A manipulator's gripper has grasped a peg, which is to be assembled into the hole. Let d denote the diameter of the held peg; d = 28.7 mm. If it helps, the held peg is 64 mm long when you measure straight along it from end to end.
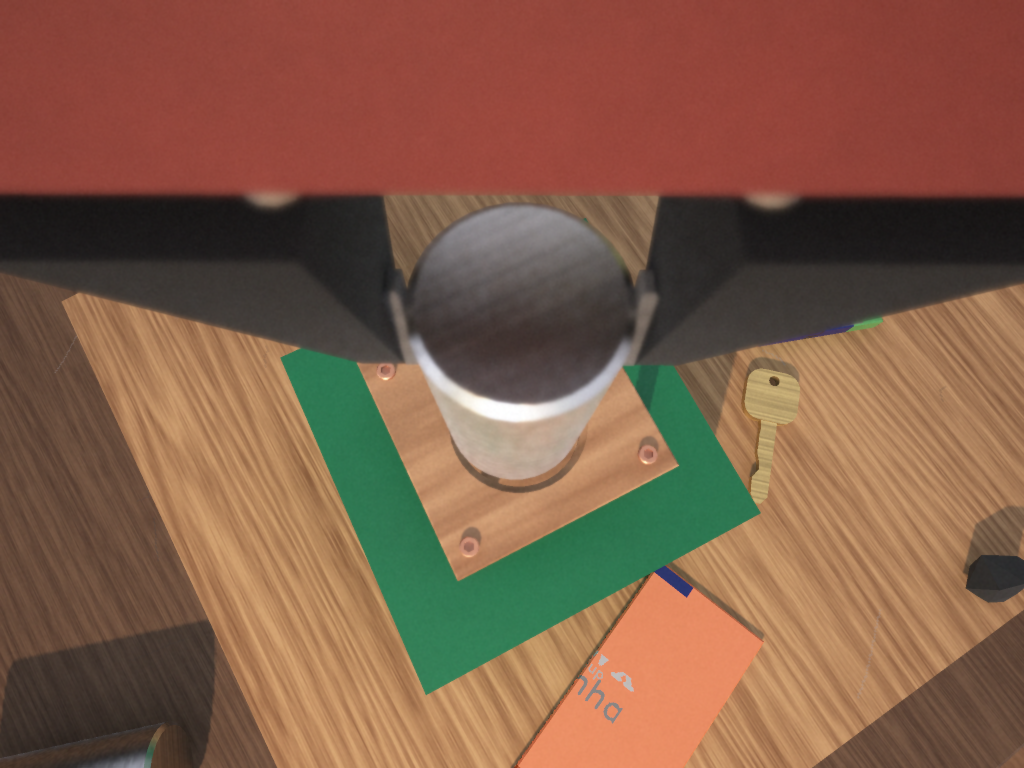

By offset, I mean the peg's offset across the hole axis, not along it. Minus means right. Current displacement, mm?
1.0 mm
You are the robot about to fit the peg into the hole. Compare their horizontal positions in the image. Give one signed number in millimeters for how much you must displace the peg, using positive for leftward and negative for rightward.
-1.0 mm
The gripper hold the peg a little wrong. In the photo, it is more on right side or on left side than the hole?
Left side
